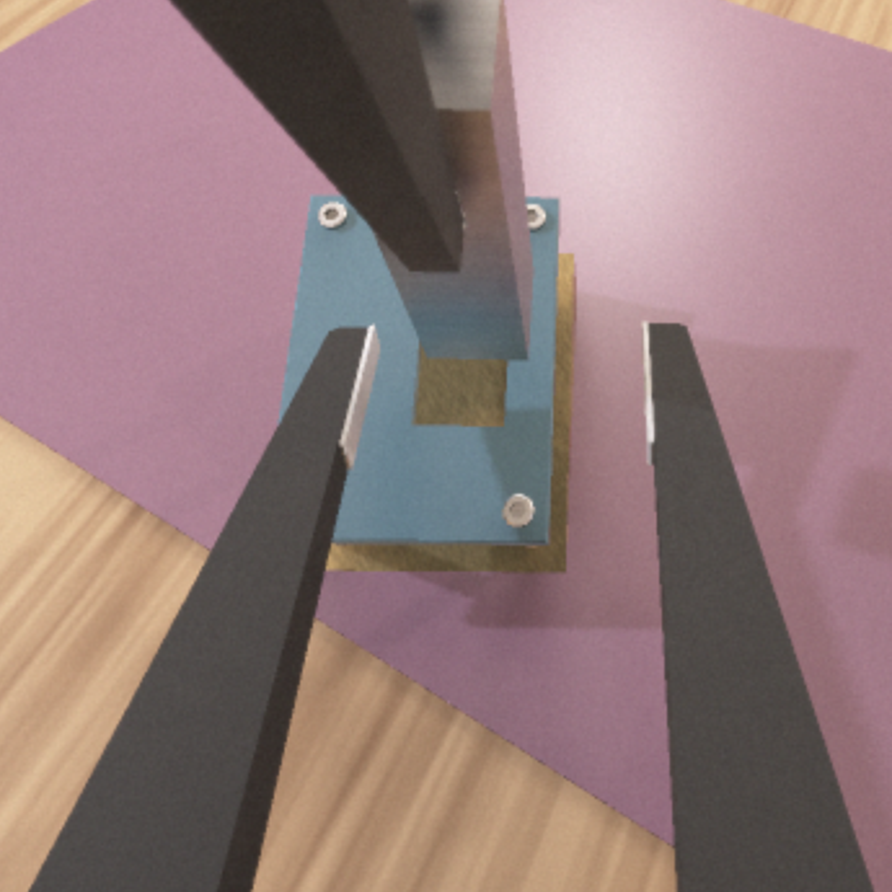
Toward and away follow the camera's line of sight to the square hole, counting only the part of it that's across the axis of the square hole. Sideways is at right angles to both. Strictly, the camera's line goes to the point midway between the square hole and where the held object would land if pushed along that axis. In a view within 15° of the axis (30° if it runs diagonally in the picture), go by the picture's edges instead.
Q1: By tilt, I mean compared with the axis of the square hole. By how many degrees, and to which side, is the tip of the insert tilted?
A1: 2° to the left
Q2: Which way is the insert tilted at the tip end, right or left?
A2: Left
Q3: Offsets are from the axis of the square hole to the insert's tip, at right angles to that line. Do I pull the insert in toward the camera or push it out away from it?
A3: Pull it in toward the camera, 3 mm.
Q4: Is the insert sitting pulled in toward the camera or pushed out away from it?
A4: Pushed out away from the camera, 3 mm.
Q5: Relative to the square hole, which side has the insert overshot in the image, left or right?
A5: Right
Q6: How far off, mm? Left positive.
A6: -8 mm
